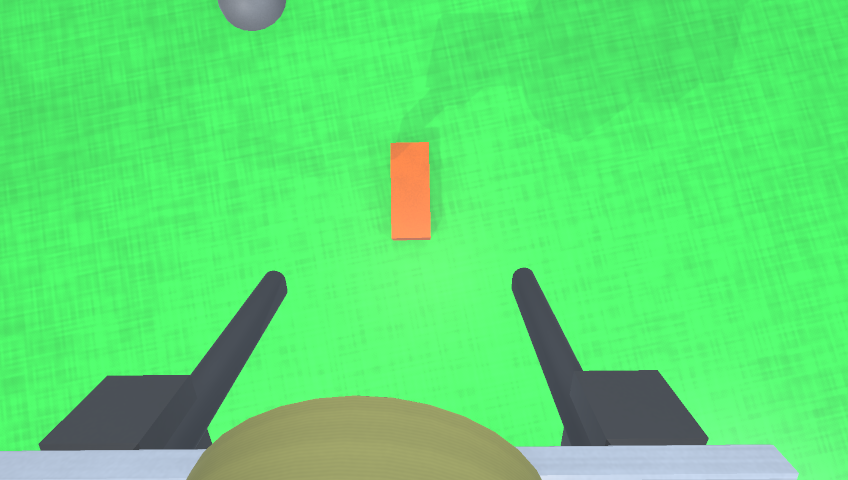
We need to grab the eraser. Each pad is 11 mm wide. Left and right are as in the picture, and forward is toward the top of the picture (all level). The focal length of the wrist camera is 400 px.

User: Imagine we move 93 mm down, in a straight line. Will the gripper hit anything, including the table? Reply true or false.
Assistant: true

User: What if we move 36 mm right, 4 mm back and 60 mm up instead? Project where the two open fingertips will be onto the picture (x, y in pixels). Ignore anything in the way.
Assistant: (362, 304) and (755, 300)

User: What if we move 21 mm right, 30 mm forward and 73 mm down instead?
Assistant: (375, 226) and (520, 224)

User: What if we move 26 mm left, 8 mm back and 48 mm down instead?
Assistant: (267, 298) and (433, 296)

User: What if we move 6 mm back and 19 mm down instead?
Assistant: (303, 296) and (501, 294)

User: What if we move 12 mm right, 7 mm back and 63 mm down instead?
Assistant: (354, 295) and (509, 293)

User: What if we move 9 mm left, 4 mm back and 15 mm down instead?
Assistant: (277, 293) and (478, 290)

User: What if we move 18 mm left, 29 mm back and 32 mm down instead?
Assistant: (269, 350) and (454, 348)
